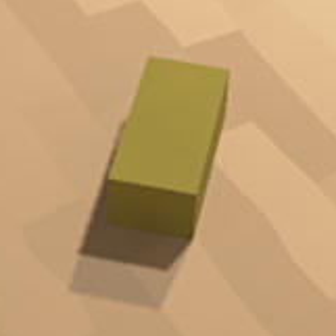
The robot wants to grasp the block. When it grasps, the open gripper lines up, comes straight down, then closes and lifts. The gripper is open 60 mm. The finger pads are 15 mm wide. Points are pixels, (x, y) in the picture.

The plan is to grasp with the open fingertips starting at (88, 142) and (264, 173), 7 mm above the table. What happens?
It's held firmly, and lifts cleanly.
